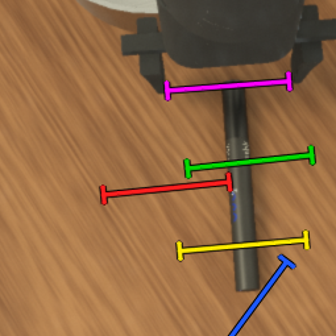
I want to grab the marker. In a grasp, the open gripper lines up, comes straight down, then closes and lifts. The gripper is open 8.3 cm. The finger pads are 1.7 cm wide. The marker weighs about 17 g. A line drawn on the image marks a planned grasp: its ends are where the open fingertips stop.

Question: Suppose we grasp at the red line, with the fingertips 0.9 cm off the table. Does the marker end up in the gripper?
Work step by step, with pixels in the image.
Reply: Open fingertips: (103, 194) and (229, 182)
Way in: a finger hits the marker at (236, 188).
Answer: No
